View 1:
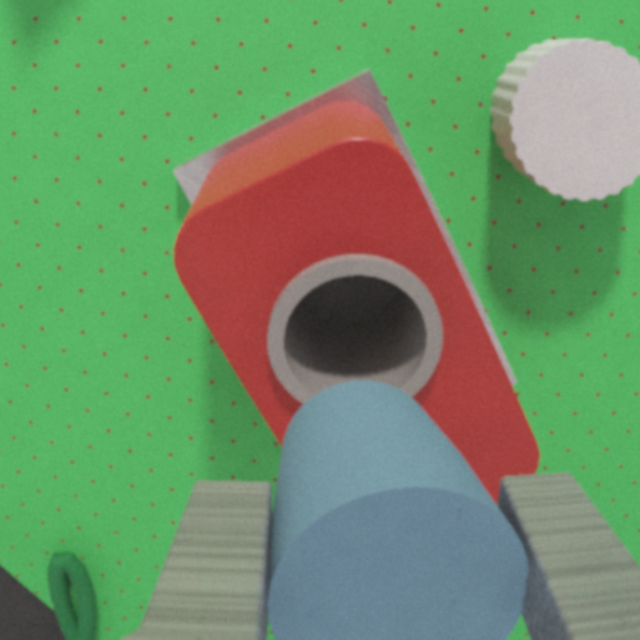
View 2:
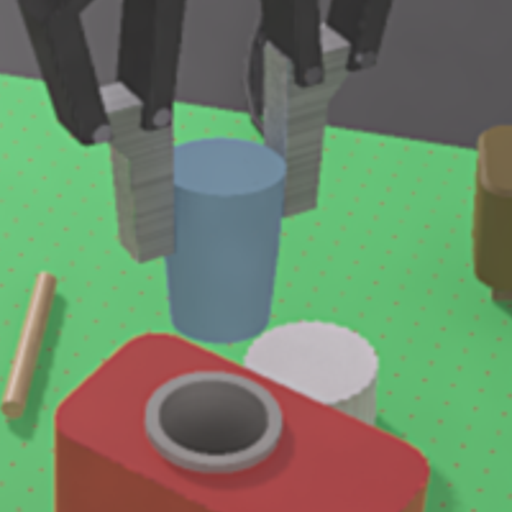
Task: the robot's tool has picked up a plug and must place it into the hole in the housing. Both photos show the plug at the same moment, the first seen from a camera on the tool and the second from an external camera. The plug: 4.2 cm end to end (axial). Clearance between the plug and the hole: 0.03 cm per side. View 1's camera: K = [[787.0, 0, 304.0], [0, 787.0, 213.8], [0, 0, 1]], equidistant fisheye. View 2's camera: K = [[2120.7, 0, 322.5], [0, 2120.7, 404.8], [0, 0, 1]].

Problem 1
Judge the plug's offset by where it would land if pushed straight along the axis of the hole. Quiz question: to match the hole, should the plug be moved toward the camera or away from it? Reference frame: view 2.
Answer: Away from it

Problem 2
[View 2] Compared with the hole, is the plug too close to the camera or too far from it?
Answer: Too close

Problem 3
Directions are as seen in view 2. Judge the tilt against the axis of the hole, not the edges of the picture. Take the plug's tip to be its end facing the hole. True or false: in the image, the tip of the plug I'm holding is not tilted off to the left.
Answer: True

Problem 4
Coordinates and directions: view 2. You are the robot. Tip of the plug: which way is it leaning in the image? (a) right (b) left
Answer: a

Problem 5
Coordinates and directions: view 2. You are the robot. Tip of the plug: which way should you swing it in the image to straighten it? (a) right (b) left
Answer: b

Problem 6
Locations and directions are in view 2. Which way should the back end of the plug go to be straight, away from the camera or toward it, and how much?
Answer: Toward the camera, 9 degrees.

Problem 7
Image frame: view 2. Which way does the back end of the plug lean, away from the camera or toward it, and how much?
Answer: Away from the camera, 9 degrees.

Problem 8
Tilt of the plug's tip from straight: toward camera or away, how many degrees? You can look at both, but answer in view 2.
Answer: Toward, 9°
